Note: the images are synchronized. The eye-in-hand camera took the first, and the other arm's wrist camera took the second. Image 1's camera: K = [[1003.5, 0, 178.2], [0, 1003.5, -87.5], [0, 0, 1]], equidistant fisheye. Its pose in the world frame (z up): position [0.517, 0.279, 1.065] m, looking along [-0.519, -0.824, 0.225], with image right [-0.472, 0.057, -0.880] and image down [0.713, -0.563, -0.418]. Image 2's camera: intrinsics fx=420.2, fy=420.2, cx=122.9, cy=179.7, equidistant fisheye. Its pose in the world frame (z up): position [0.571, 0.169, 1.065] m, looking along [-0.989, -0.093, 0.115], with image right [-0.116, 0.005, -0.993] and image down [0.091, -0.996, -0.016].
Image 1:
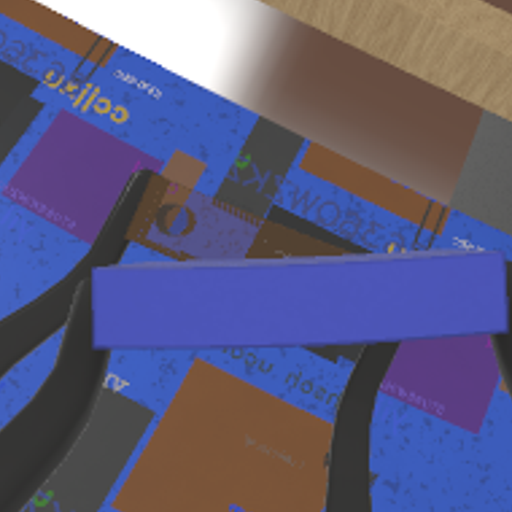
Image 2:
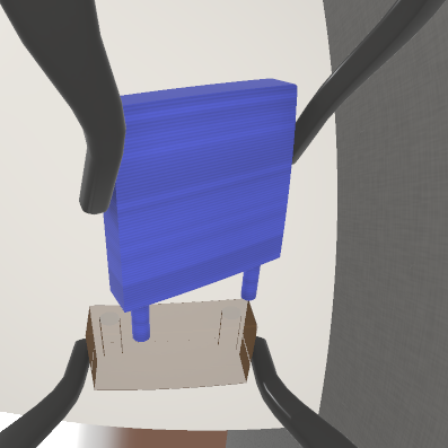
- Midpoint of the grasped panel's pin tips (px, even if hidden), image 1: (299, 282)
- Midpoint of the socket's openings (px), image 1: (263, 257)
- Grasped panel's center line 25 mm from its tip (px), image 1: (299, 290)
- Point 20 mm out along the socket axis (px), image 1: (258, 259)
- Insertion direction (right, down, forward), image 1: [0.12, 0.32, 0.94]
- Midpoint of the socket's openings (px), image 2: (171, 316)
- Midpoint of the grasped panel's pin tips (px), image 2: (198, 317)
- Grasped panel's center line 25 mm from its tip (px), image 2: (202, 233)
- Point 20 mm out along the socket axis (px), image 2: (171, 252)
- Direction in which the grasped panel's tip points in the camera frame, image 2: [0.06, 0.92, 0.40]
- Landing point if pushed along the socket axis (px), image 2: (198, 319)
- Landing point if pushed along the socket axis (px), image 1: (299, 282)
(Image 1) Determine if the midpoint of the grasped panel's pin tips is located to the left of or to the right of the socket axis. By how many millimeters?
6 mm right
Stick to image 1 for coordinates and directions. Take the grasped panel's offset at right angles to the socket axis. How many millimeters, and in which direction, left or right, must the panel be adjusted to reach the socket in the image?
6 mm, left
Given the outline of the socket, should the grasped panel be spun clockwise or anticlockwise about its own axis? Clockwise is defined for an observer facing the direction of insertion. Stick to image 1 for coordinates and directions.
Clockwise
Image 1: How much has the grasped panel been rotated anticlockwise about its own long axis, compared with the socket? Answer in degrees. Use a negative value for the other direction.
24
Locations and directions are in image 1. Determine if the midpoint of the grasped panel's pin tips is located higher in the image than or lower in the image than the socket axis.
Lower
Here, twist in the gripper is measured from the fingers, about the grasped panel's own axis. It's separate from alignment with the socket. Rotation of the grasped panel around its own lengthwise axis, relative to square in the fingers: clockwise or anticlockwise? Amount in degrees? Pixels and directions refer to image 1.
0 degrees
